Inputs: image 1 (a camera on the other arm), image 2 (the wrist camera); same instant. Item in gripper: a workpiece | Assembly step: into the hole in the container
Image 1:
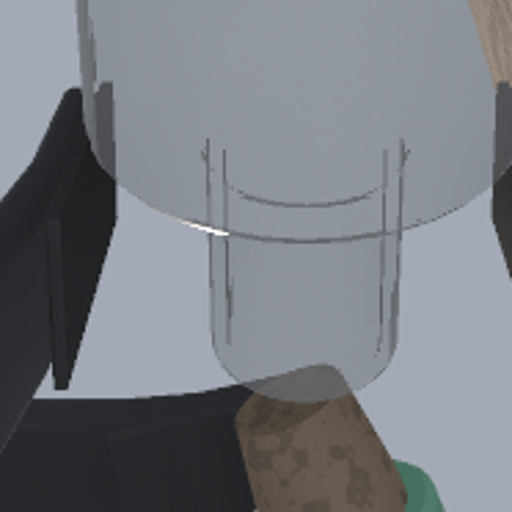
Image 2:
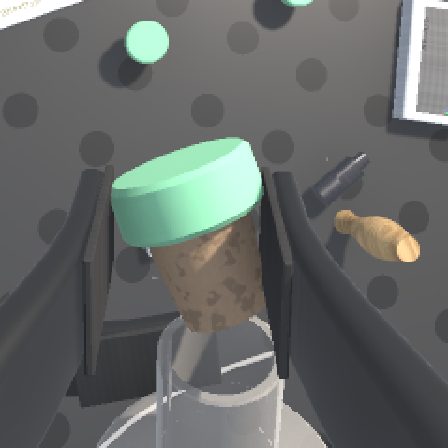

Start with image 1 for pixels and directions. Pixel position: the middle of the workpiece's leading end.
[288, 399]
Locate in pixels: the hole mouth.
[304, 331]
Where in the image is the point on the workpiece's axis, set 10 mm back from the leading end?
[319, 475]
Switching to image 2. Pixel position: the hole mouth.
[221, 350]
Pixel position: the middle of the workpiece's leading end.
[227, 310]
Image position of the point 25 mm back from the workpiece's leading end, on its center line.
[178, 166]
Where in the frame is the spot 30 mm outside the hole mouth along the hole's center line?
[228, 202]
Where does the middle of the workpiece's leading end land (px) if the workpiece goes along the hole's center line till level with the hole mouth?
[224, 359]
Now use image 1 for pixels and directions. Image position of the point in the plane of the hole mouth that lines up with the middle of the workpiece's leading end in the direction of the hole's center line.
[288, 330]
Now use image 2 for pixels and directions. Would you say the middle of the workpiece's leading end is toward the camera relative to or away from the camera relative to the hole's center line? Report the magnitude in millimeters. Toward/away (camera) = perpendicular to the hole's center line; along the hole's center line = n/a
toward, 1.8 mm
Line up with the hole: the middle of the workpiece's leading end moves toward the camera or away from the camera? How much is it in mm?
away, 1.8 mm
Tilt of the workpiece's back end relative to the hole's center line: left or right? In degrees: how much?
left, 22°
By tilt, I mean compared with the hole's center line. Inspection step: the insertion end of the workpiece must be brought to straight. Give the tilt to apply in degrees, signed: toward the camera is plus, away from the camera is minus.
-20°
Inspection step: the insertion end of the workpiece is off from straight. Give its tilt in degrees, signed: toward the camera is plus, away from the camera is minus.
20°
